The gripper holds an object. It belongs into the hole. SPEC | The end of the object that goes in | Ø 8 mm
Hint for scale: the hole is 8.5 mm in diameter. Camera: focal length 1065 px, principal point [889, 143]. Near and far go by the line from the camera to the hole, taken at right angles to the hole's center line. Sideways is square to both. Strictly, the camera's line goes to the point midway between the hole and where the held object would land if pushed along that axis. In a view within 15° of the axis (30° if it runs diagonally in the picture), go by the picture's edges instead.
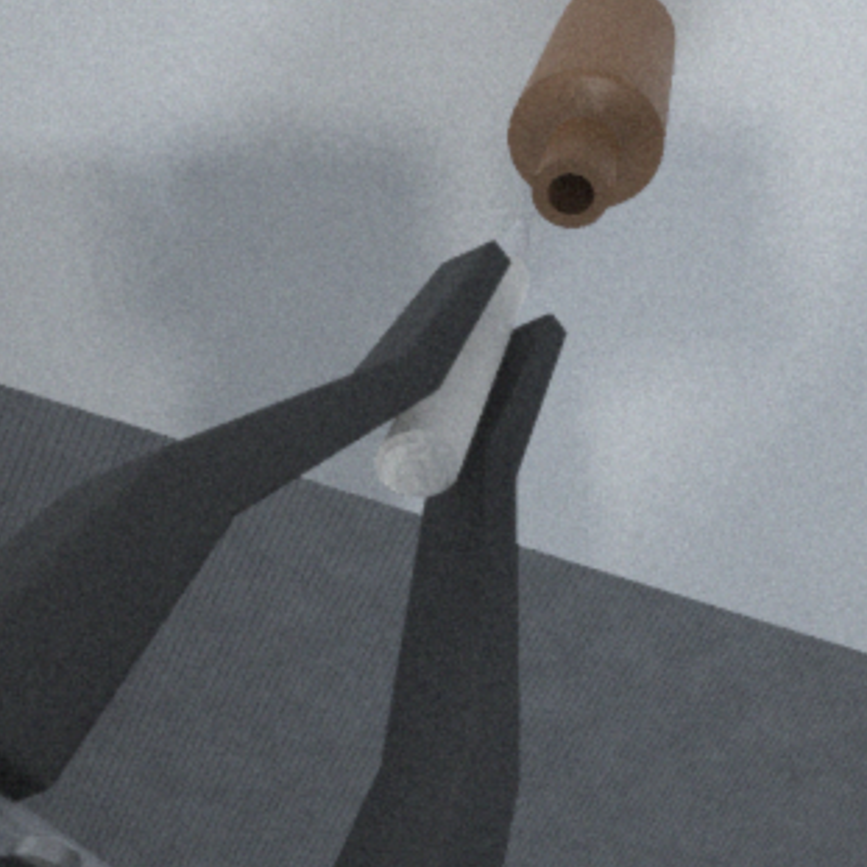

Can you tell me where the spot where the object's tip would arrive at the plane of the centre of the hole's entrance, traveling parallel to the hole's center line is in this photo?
[525, 218]
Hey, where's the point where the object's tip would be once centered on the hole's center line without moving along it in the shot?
[570, 197]
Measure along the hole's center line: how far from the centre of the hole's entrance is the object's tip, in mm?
1.2 mm
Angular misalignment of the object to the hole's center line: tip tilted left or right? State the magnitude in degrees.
right, 1.4°
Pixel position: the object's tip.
[524, 221]
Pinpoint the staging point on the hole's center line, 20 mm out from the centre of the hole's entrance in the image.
[556, 242]
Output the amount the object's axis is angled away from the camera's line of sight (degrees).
26.4°
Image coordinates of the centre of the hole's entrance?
[571, 194]
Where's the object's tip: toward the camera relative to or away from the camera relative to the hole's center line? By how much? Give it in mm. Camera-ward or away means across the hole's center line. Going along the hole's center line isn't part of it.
away, 7.3 mm
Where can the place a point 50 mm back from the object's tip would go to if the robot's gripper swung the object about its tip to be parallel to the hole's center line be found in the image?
[467, 373]
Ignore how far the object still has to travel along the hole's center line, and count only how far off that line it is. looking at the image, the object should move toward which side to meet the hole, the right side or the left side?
the right side
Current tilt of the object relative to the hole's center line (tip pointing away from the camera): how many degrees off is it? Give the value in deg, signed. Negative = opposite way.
0.6
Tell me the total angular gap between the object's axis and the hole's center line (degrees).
1.5°
